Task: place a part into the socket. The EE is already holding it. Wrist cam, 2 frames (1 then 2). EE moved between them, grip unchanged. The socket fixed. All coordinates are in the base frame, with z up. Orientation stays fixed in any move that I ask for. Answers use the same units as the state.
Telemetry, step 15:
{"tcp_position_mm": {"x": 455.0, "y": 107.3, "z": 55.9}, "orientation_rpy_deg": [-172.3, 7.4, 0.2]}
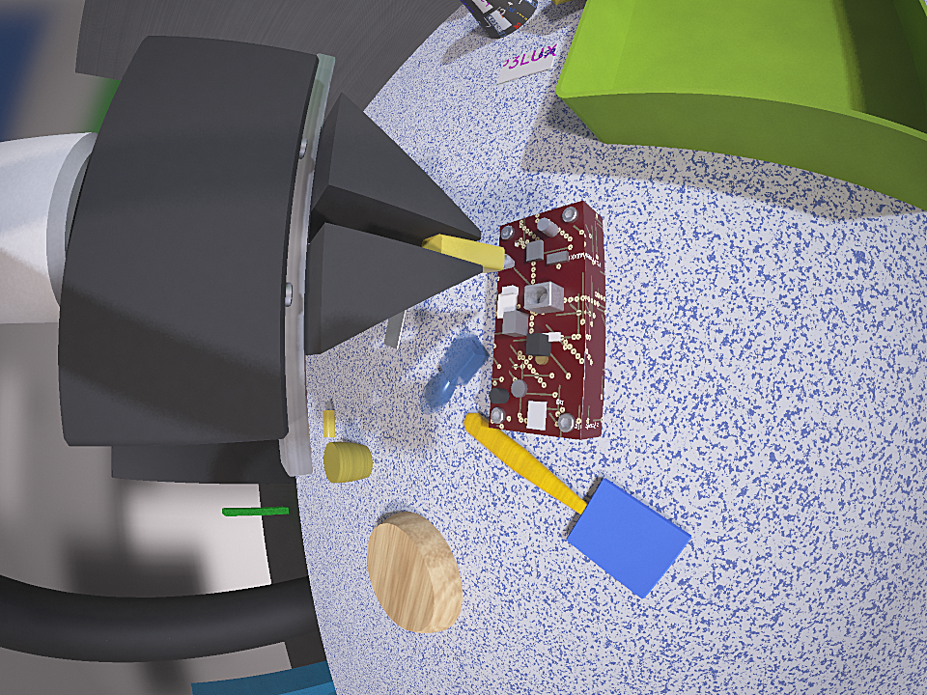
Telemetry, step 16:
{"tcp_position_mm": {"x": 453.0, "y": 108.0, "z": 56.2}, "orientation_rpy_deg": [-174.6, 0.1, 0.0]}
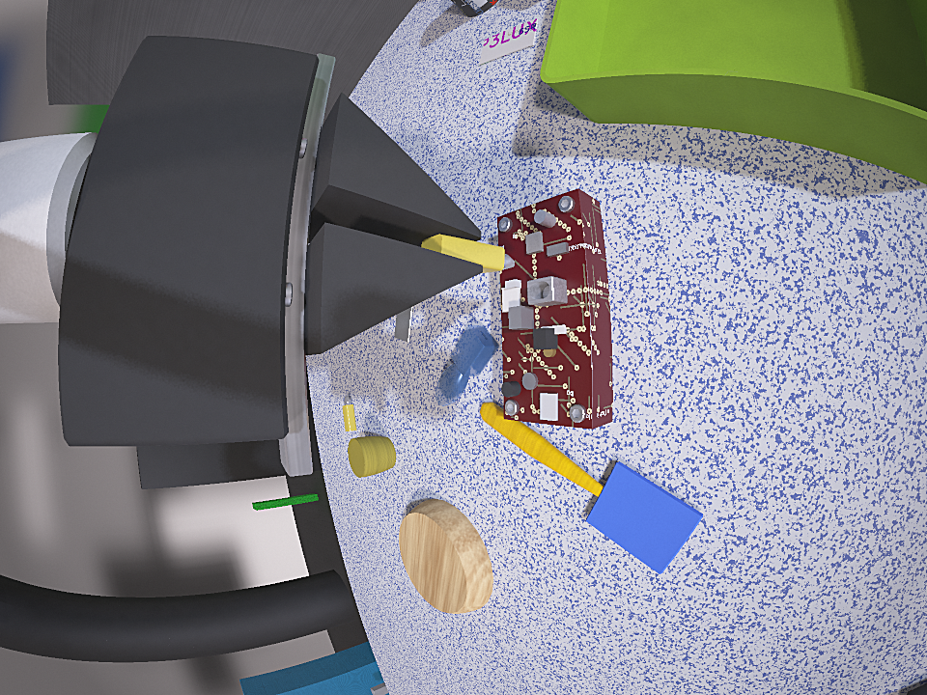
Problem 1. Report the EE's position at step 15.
{"x": 455.0, "y": 107.3, "z": 55.9}
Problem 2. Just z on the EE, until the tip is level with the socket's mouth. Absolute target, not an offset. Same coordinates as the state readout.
{"x": 453.0, "y": 108.0, "z": 42.1}
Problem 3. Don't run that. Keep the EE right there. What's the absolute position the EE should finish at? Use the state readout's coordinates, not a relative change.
{"x": 453.0, "y": 108.0, "z": 56.2}
